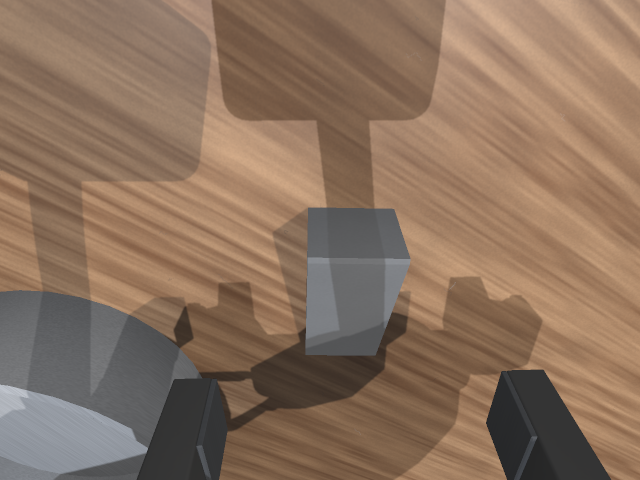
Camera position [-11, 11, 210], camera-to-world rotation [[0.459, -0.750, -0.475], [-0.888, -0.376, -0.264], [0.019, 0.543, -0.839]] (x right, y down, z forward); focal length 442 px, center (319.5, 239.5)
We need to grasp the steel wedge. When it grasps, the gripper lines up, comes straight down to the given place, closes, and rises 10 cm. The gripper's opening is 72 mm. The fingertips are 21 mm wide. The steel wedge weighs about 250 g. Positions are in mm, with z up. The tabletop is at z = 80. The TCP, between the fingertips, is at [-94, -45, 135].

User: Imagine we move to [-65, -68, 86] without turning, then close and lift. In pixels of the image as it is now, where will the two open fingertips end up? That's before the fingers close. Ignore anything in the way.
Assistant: [340, 252] and [551, 247]

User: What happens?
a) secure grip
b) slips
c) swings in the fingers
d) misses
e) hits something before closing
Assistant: e
